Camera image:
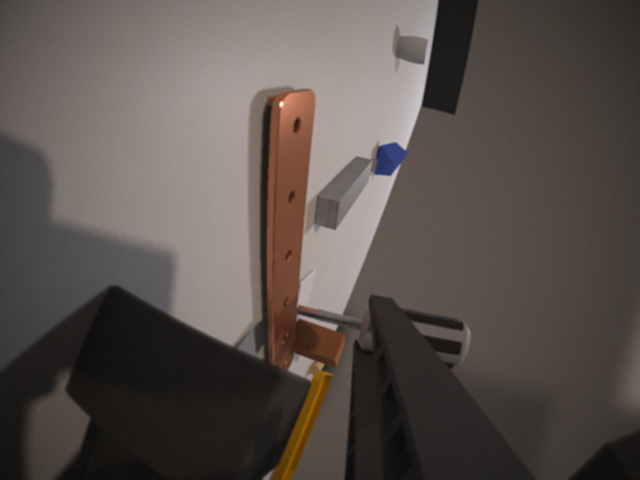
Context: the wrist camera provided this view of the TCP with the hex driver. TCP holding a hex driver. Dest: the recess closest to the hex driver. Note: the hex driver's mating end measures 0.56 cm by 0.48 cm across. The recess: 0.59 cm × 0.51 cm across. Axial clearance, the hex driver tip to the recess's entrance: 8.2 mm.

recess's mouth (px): [286, 302]
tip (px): [298, 309]
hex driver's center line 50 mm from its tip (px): [397, 332]
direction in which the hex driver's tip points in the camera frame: [-0.96, -0.20, 0.19]
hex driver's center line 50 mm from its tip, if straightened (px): [395, 341]
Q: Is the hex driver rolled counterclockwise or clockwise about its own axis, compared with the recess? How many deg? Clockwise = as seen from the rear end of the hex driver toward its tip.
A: Can't tell exactly from this view: somewhere between 24 degrees clockwise and 19 degrees counterclockwise. I'd look again from closer, or from another side.
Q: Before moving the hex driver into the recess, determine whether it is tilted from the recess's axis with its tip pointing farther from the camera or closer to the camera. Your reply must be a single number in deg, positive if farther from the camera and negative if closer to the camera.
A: -1
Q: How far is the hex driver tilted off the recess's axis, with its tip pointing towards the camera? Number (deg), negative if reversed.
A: 1
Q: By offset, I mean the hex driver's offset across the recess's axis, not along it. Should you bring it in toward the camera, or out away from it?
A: Out away from it
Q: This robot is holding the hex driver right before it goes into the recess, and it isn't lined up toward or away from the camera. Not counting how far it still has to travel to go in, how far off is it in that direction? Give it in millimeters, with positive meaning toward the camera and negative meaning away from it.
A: +3.8 mm
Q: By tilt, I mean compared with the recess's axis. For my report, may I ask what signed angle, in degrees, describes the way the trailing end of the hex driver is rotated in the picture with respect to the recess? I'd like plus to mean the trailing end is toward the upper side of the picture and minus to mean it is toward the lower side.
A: +5°
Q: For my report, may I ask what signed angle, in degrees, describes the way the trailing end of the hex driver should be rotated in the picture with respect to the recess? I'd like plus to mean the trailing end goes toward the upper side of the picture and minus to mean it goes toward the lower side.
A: -5°
